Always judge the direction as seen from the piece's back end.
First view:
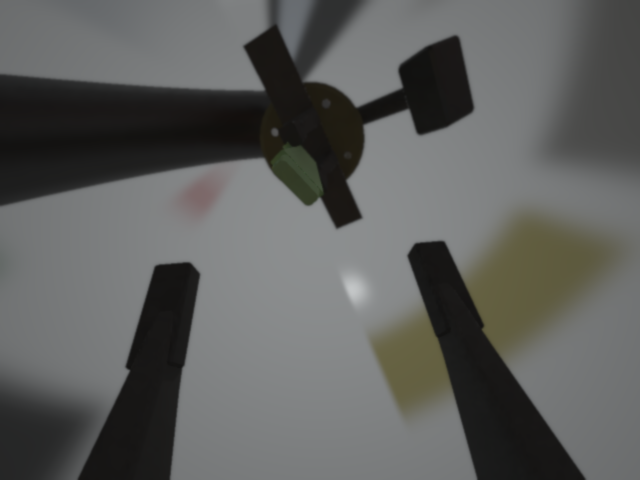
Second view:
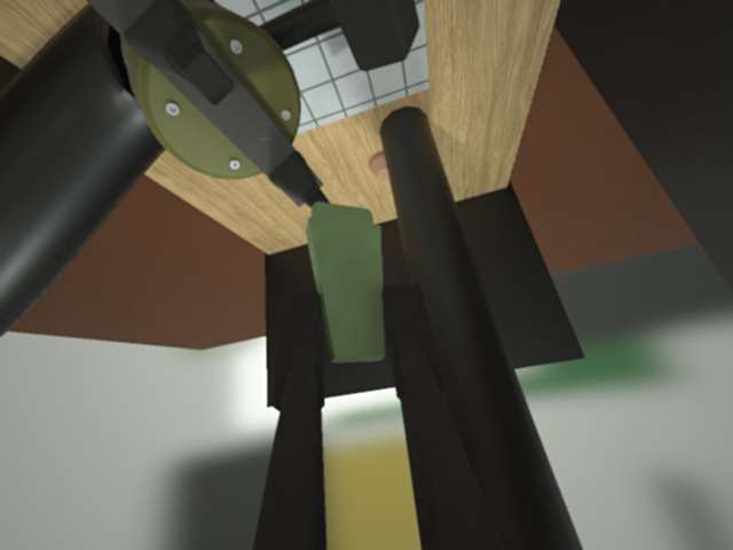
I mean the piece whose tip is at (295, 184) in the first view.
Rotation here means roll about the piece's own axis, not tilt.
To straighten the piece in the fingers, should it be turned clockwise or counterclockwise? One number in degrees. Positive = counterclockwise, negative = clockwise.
16
